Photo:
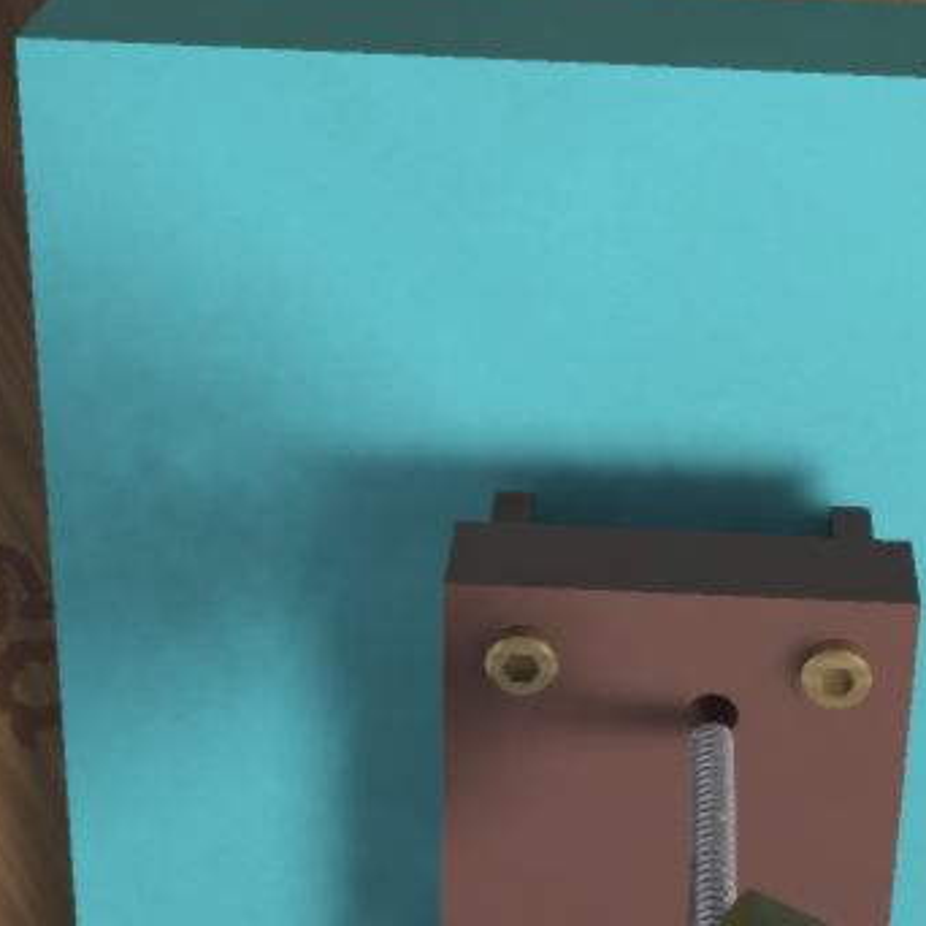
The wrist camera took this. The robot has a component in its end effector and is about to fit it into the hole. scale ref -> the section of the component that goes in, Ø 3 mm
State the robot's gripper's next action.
It's lined up and straight, so guide it straight in.
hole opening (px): (712, 715)
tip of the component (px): (712, 739)
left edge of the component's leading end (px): (691, 738)
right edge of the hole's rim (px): (738, 715)
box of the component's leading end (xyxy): [691, 721, 733, 756]
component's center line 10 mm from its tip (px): (712, 851)
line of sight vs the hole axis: 41°
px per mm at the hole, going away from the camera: 11.7
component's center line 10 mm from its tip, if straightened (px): (712, 852)
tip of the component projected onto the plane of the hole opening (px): (712, 719)
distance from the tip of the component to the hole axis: 0.3 mm
